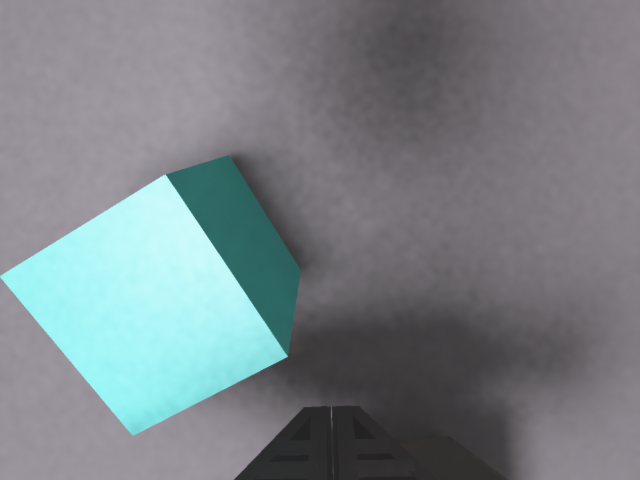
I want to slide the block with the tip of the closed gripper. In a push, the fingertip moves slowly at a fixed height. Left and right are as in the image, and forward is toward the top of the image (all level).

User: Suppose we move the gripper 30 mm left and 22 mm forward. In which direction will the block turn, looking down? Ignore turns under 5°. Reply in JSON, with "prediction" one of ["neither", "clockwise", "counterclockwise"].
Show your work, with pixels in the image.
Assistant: The push goes from (331, 416) to (186, 325).
In the image, it goes mostly left.
The center of mass is at (188, 272). Projected to the push's height, it's at (194, 266).
The push's line passes below the center of mass.
Pushing left, below the center of mass, turns it clockwise.
Answer: {"prediction": "clockwise"}

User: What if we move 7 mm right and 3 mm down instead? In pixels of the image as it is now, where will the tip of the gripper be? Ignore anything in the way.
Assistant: (359, 407)
